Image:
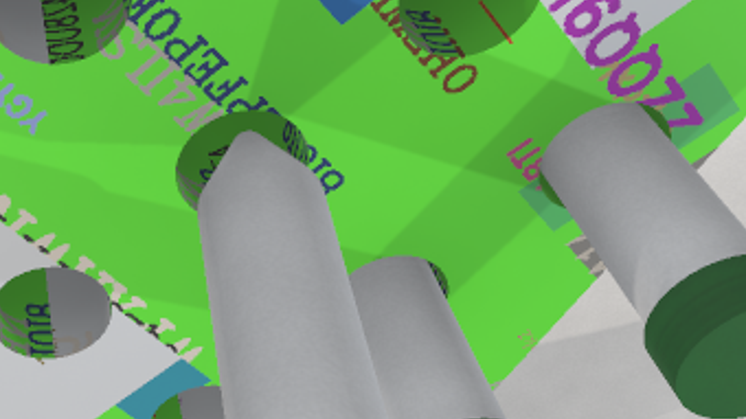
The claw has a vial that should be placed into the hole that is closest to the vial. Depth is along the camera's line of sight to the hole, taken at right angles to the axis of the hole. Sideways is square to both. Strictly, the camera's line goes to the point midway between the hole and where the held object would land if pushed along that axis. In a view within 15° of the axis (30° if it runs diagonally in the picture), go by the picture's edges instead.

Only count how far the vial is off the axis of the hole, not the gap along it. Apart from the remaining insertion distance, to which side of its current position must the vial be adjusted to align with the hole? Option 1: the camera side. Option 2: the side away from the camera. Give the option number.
2
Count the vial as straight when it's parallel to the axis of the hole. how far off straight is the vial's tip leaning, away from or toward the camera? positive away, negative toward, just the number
+2°
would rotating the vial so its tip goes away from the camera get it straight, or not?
no
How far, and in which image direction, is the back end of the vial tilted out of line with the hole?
5° to the left
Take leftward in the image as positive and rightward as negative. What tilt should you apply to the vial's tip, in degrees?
5°
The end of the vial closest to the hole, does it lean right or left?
It leans right.
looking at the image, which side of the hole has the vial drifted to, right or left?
right
